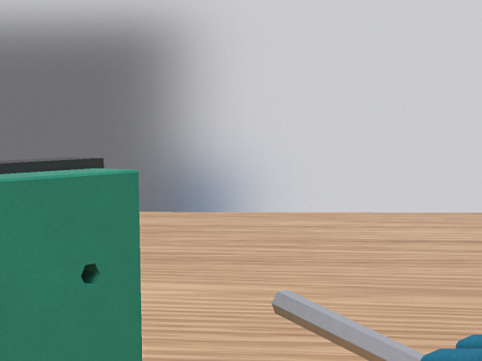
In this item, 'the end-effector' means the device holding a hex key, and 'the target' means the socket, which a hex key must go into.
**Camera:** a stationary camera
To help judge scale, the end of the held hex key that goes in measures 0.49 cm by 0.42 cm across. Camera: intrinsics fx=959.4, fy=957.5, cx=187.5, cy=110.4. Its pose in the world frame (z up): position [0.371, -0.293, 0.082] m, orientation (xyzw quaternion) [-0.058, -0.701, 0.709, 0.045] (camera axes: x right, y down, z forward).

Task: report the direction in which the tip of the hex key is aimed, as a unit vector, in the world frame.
[0.49, -0.85, 0.20]
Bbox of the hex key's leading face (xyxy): [270, 289, 289, 312]

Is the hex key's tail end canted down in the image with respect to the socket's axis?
Yes

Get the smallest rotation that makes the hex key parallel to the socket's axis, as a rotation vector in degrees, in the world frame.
[9, 7, 6]
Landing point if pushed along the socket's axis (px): (101, 273)

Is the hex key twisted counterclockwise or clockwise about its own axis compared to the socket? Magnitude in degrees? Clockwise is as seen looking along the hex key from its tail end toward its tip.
0°

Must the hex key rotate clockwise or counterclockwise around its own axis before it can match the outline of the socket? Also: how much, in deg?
0°

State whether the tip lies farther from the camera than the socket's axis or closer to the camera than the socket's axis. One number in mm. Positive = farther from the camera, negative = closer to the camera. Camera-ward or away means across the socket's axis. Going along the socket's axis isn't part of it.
3

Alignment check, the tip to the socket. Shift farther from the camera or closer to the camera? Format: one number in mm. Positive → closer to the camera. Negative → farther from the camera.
3
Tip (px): (279, 300)
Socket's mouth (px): (90, 274)

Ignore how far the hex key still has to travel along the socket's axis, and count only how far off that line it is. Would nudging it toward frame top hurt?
Yes

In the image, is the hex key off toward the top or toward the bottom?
Top

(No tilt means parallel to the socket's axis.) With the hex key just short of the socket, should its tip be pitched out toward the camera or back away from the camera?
Out toward the camera

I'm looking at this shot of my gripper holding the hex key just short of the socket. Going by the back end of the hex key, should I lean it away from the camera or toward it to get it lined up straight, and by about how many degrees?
Away from the camera, 3°
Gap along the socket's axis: 51 mm
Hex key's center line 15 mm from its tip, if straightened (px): (346, 311)
